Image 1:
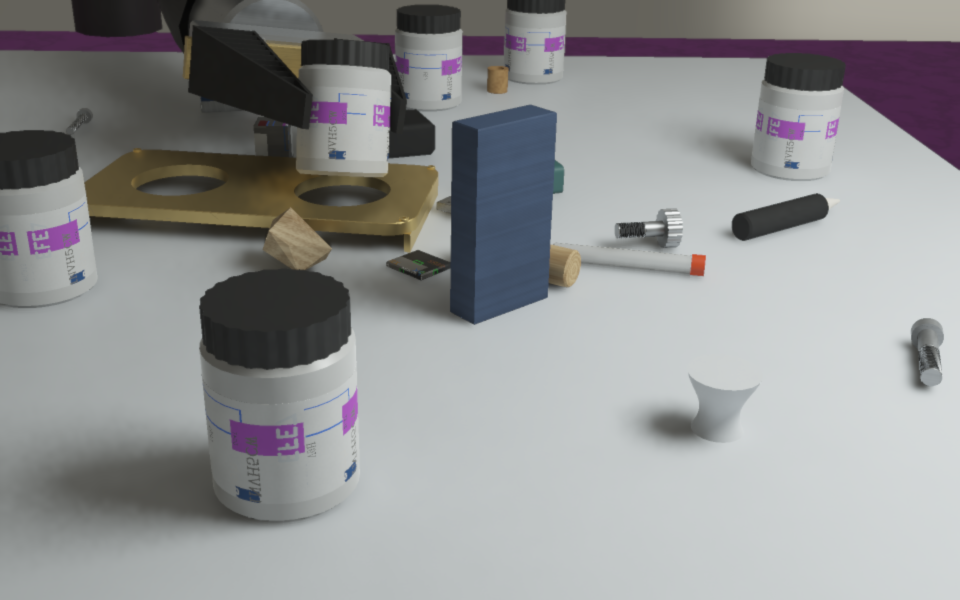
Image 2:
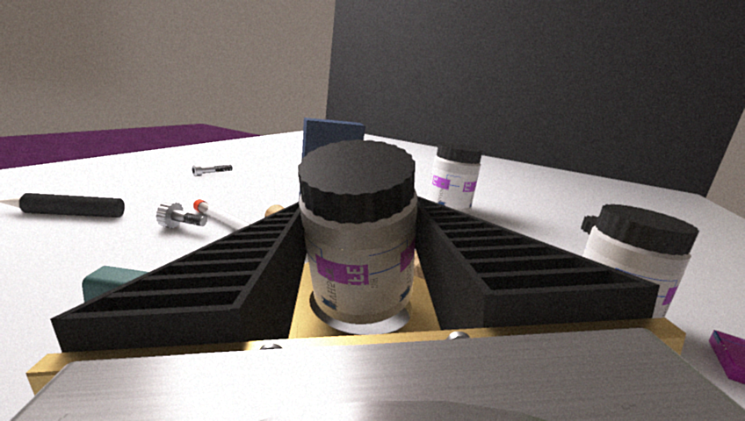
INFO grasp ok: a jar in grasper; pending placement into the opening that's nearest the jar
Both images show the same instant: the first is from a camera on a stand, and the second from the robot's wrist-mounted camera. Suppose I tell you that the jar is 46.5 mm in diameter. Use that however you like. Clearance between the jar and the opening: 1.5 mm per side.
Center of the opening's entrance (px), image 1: [342, 189]
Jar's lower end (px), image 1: [341, 174]
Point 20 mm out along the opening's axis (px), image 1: [341, 152]
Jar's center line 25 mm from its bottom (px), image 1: [343, 125]
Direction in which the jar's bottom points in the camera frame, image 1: [-0.05, 0.99, 0.13]
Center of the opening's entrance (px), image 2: [361, 301]
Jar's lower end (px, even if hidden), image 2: [363, 287]
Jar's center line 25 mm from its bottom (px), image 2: [361, 246]
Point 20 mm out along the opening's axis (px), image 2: [366, 264]
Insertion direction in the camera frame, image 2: [-0.13, 0.94, 0.32]
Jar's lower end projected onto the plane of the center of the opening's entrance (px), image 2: [361, 301]
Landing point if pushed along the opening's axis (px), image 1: [342, 189]
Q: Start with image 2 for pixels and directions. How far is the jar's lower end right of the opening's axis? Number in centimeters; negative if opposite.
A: 0.0
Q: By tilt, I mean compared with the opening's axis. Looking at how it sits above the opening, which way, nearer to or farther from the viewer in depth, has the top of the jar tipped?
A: Toward the viewer
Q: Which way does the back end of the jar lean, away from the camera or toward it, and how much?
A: Toward the camera, 16 degrees.
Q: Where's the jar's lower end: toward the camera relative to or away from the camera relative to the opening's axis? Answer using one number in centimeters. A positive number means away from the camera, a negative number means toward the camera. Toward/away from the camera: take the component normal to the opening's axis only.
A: 0.0
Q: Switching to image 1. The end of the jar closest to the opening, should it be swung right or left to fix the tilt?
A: It should be swung right.
